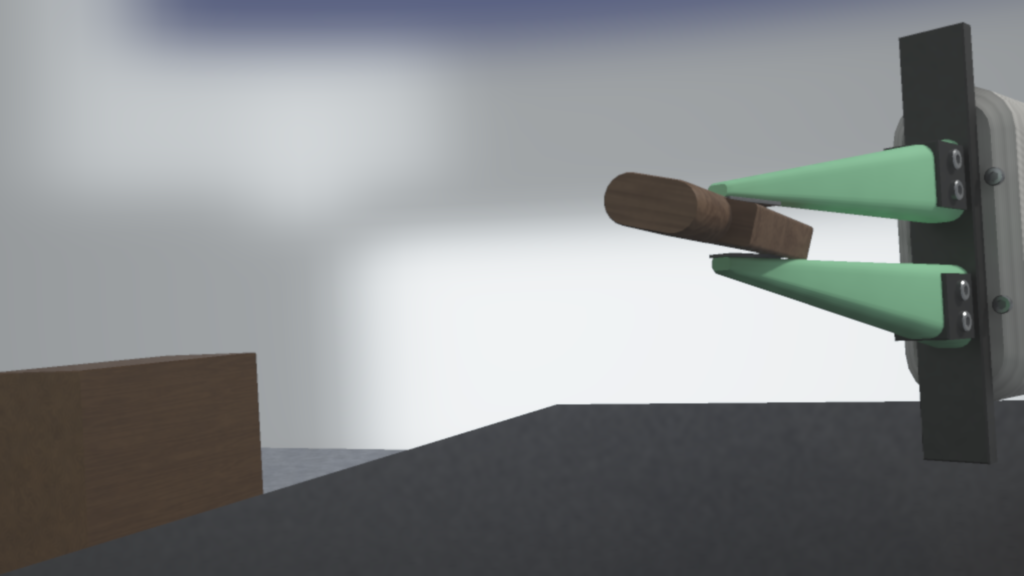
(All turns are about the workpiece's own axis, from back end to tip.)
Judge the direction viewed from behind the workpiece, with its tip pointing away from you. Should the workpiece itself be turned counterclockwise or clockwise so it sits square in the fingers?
Clockwise
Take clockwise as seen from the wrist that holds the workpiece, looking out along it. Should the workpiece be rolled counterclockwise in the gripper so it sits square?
No
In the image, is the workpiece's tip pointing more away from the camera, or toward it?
Toward
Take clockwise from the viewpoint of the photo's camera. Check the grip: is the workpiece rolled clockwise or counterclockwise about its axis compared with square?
Clockwise
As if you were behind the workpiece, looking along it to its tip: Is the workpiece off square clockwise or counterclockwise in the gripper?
Counterclockwise
